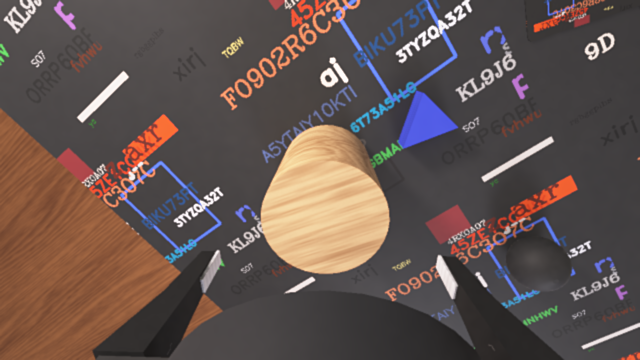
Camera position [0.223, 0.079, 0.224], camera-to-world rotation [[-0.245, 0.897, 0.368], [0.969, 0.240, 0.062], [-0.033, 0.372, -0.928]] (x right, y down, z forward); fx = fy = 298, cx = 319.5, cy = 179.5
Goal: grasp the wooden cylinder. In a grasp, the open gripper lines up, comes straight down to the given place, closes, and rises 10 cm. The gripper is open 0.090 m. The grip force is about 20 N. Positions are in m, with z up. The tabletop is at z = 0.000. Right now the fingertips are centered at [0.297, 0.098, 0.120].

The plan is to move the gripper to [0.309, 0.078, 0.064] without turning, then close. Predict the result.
A finger hits the wooden cylinder on the way in.

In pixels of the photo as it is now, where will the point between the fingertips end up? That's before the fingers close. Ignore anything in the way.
[292, 208]

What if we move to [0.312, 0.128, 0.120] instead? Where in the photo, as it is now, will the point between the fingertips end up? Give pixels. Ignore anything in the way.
[384, 300]

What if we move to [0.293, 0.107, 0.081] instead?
[347, 211]

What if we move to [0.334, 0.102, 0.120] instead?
[317, 324]

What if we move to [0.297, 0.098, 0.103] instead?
[327, 236]
